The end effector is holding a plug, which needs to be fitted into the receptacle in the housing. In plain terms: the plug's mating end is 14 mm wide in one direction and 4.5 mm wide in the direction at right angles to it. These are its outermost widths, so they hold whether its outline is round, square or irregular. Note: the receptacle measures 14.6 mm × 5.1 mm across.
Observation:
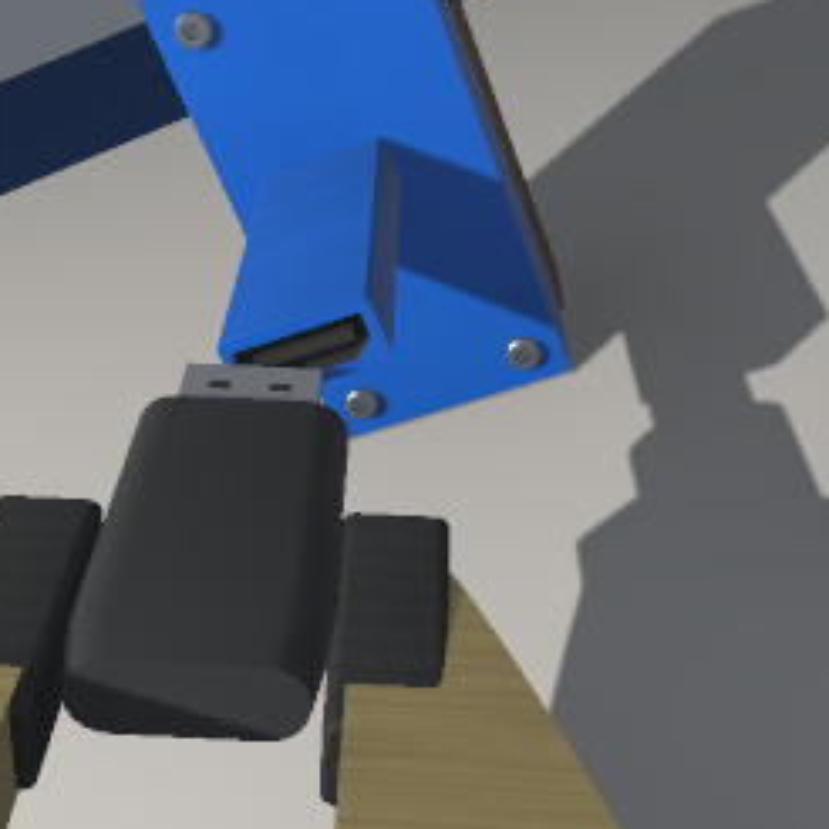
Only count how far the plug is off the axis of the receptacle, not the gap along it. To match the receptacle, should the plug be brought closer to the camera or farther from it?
Closer
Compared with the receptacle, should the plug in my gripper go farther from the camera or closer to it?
It should go closer to the camera.
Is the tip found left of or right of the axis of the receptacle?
left
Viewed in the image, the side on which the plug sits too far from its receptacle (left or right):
Left
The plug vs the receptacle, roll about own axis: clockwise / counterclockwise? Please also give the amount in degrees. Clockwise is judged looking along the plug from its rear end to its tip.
23.2° clockwise
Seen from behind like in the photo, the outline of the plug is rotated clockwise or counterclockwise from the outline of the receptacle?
clockwise
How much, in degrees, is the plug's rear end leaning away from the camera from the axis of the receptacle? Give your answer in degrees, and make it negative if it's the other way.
0.0
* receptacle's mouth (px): (304, 353)
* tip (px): (254, 383)
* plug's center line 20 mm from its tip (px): (230, 496)
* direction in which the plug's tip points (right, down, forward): [0.03, -0.44, 0.90]
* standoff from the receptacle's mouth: 0.0023 m
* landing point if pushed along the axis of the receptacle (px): (257, 372)
